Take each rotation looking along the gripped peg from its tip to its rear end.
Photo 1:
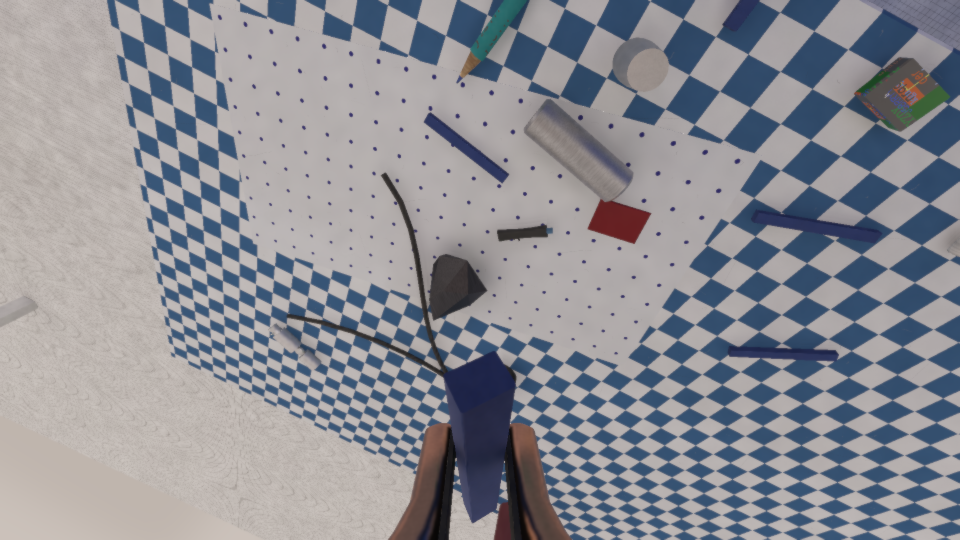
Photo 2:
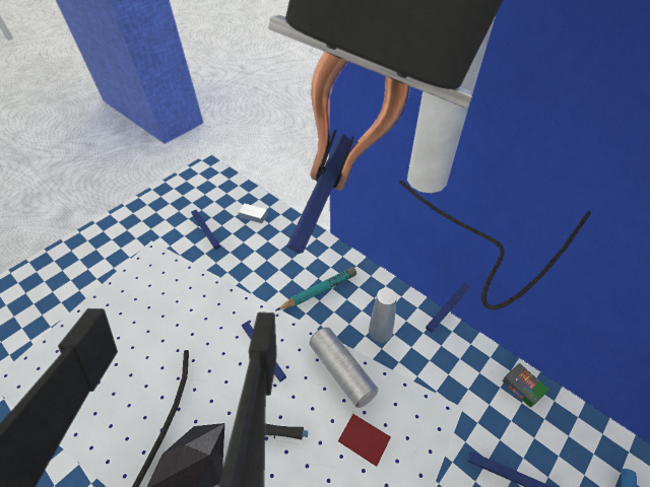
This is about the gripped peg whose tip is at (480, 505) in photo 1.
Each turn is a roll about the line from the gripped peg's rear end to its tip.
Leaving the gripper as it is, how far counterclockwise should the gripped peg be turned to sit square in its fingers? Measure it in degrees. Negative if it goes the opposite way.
27.3
